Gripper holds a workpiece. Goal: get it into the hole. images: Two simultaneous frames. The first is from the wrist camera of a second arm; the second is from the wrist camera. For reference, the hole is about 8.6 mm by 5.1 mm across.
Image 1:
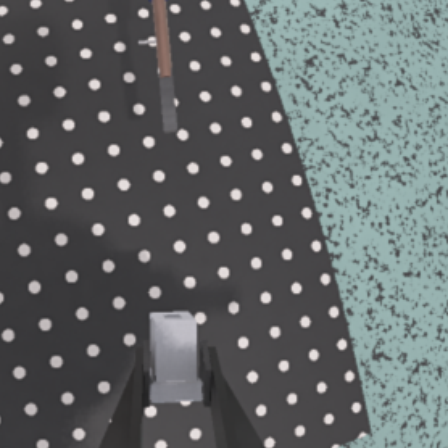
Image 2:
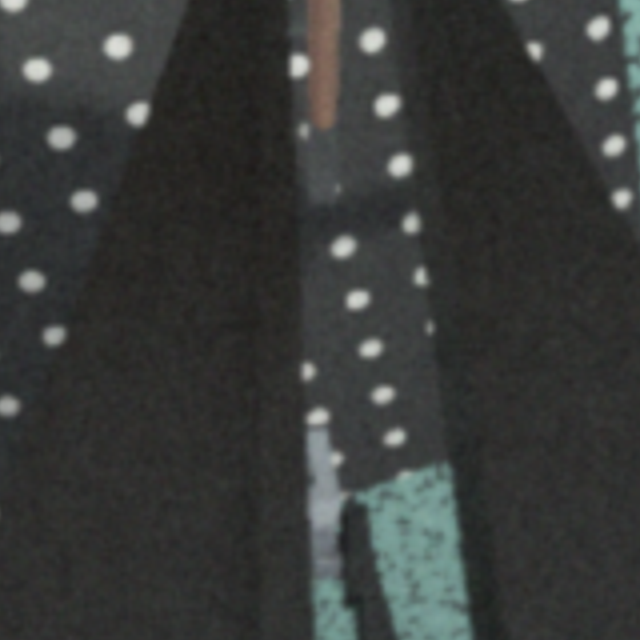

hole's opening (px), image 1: (172, 316)
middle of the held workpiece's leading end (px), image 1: (170, 131)
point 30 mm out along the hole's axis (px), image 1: (170, 215)
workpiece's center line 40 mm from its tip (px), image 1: (160, 12)
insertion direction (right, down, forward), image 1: [0.02, 0.99, 0.15]
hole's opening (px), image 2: (297, 466)
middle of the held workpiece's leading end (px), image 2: (321, 186)
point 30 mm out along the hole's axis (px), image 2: (307, 356)
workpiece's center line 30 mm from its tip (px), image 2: (323, 31)
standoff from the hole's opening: 56.9 mm
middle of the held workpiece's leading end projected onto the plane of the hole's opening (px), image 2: (300, 419)
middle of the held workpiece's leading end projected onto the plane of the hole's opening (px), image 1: (174, 310)

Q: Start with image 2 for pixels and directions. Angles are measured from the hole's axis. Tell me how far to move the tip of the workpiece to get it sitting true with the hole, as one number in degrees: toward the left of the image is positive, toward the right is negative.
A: 3°

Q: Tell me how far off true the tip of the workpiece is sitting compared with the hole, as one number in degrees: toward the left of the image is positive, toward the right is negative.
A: -3°

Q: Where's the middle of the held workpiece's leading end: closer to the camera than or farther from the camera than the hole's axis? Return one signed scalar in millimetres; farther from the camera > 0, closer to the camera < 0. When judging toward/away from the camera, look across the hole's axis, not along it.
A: +10.5

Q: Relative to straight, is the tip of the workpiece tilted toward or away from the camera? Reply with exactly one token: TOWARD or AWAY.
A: AWAY

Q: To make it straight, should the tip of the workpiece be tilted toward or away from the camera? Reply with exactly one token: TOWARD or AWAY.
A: TOWARD
